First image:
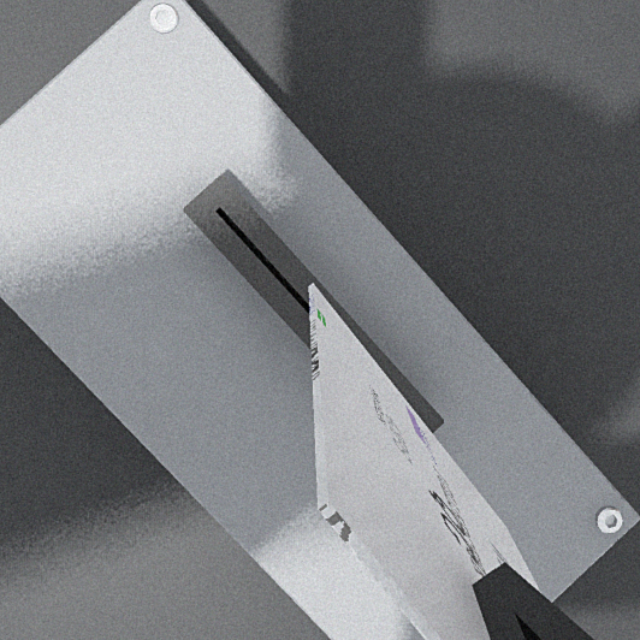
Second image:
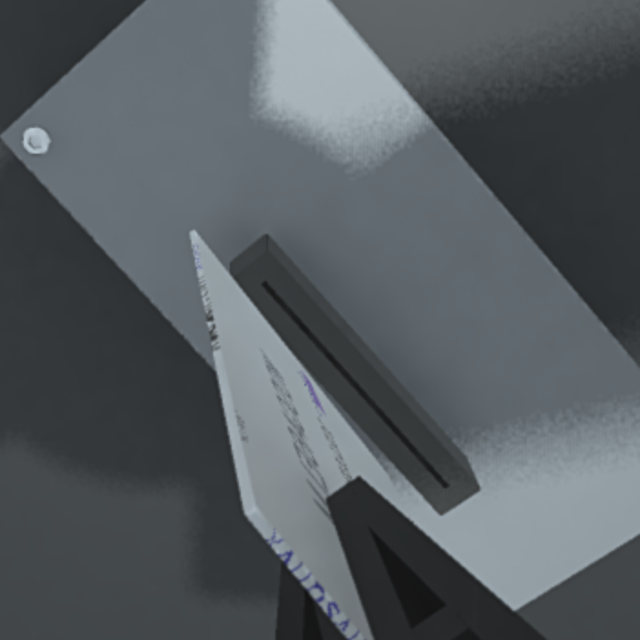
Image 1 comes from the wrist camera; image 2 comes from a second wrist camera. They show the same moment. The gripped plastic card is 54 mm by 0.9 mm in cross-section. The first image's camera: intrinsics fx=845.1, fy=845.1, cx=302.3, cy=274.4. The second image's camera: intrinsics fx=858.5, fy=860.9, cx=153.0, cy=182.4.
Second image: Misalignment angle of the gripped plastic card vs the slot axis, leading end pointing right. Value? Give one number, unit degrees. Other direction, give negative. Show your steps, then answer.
Leading end at (290, 355)
30 mm back along its center line: (326, 435)
If it were straight, that would be at (302, 453)
The difference has a component of 27.2 px right
At about 7.58 px/mm, that's 27.2 / 7.58 = 3.6 mm
Its rear end leans asin(3.6 / 30) = 7° that way, so its leading end points left
Answer: -7
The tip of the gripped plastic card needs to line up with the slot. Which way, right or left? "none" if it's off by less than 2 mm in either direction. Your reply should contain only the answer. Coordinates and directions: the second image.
right
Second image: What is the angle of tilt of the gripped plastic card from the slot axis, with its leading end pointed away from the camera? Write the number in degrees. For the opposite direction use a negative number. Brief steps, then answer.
Leading end at (290, 355)
30 mm back along its center line: (326, 435)
If it were straight, that would be at (302, 453)
The difference has a component of 13.3 px toward the camera
At about 6.81 px/mm, that's 13.3 / 6.81 = 2.0 mm
Its rear end leans asin(2.0 / 30) = 4° that way, so its leading end points away from the camera
Answer: +4
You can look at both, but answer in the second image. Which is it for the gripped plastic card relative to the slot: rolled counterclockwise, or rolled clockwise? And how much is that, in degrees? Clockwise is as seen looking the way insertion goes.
4° clockwise
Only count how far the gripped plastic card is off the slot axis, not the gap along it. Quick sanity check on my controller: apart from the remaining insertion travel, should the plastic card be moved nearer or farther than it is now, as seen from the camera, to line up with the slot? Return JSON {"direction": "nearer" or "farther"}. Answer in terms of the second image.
{"direction": "farther"}
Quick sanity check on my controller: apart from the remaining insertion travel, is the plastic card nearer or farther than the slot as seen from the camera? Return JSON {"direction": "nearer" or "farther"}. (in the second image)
{"direction": "nearer"}
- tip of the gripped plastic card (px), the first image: (409, 408)
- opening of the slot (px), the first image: (316, 318)
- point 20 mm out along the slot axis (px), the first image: (331, 332)
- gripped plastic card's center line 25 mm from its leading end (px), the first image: (431, 464)
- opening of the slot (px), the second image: (356, 387)
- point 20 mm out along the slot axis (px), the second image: (372, 444)
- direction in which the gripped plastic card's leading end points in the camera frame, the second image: [0.00, -0.15, 0.99]
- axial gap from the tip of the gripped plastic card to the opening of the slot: 16.6 mm
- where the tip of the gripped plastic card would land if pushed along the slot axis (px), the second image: (285, 316)
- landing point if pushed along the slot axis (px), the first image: (389, 389)
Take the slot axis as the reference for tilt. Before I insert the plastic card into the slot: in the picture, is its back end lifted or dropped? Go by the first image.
Dropped
